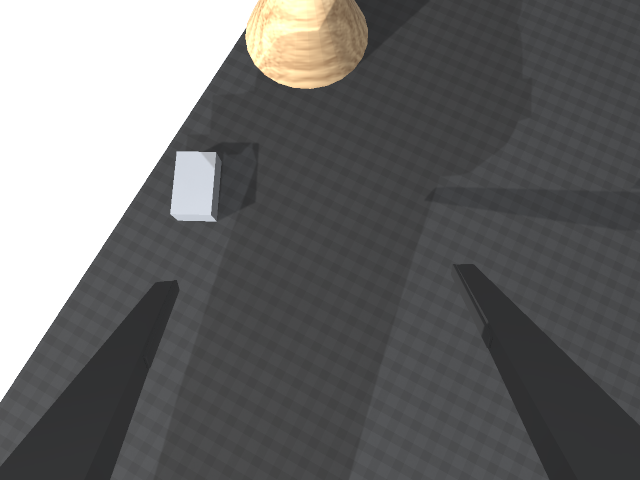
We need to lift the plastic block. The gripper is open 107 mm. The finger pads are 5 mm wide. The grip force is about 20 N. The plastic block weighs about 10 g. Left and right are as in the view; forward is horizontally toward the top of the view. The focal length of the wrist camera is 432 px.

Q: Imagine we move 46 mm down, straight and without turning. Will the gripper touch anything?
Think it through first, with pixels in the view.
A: Path of the gripper's tip: (315, 276) to (316, 289)
Height above the table: 72 mm to 26 mm
Nothing is in the way.
Answer: No

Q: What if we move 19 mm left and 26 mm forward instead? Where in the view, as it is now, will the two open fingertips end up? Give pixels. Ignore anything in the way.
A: (137, 220) and (401, 205)

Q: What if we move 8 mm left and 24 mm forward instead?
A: (162, 225) and (427, 210)

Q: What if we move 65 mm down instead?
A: (217, 299) and (415, 287)

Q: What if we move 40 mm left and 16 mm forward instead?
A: (80, 245) and (348, 230)
